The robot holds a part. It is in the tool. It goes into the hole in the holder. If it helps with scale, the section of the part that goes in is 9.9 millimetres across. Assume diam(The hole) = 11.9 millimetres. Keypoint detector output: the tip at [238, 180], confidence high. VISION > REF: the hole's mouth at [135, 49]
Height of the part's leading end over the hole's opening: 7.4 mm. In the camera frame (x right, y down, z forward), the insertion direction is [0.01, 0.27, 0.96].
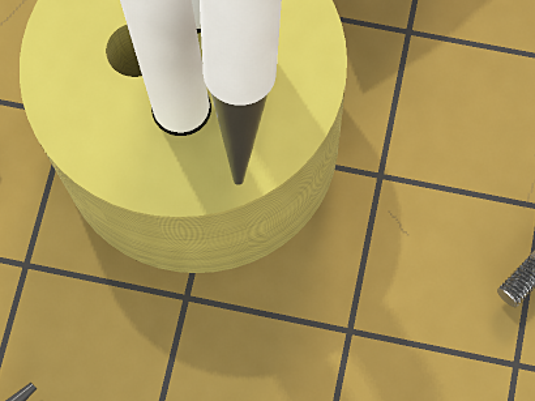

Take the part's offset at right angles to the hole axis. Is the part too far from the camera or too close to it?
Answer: Too close to the camera, by 34.4 mm.
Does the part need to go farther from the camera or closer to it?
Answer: Farther from the camera, by 34.4 mm.
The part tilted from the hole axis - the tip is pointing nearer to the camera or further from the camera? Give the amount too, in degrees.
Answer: 3 degrees nearer
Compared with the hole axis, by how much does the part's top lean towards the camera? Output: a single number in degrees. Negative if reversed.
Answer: -3
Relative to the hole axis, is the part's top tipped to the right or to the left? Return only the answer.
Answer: right
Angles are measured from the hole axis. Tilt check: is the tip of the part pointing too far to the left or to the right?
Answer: left
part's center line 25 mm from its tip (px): [239, 120]
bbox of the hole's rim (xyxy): [106, 22, 164, 76]
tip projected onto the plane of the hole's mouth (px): [240, 193]
